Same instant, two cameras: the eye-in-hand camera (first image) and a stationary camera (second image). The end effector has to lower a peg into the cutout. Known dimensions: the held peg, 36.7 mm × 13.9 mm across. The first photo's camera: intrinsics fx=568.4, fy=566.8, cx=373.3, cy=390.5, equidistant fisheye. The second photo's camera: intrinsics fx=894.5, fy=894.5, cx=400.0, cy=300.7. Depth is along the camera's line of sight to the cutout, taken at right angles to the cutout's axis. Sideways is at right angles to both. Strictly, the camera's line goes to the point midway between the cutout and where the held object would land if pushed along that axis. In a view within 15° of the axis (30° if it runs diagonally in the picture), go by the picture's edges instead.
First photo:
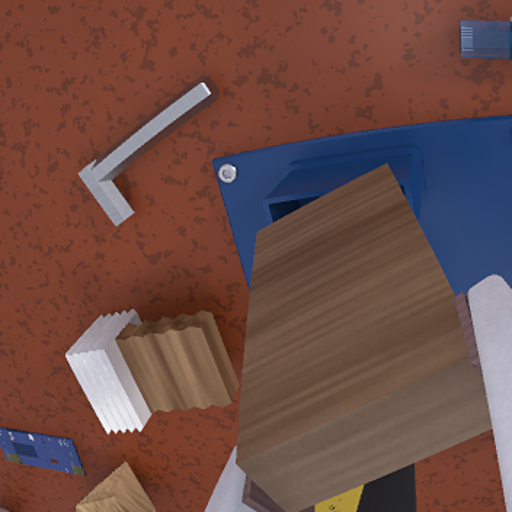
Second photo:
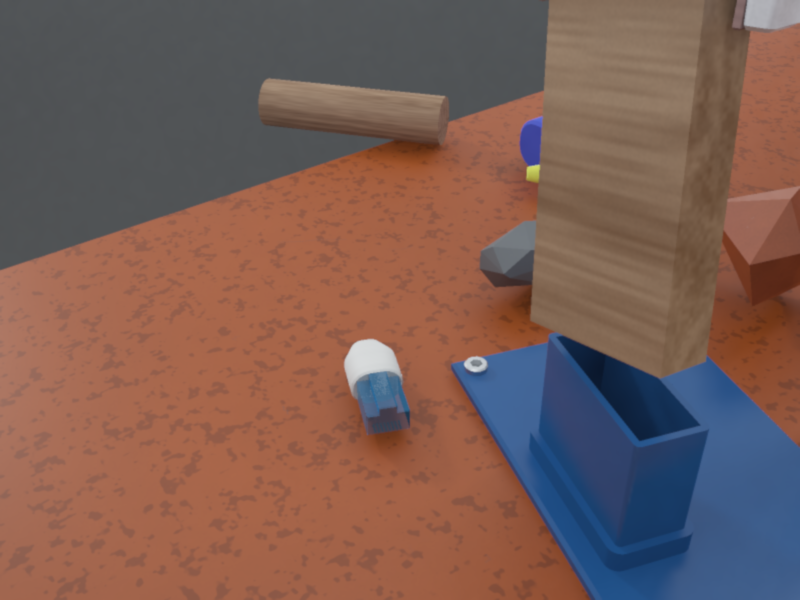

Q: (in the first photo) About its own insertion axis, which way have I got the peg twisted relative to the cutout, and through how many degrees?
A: Counterclockwise, through 17 degrees.

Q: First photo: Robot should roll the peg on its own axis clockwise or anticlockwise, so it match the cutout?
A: clockwise

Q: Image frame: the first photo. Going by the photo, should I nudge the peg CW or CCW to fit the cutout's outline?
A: Nudge it 17° CW.

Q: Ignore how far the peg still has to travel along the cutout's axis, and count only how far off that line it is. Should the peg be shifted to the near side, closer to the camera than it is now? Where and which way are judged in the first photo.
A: No

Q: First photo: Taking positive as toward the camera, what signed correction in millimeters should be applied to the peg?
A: -3.5 mm

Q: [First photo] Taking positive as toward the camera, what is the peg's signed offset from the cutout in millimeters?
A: +3.5 mm

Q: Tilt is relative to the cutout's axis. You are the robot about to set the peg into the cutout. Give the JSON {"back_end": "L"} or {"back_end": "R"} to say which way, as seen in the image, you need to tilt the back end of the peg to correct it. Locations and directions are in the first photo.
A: {"back_end": "L"}

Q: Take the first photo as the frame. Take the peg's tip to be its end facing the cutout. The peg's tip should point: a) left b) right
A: b

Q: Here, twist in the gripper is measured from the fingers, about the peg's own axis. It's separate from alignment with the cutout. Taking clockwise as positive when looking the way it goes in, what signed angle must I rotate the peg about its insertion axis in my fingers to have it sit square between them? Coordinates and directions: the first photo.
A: -13°

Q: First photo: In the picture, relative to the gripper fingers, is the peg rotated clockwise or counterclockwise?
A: It's rotated clockwise.
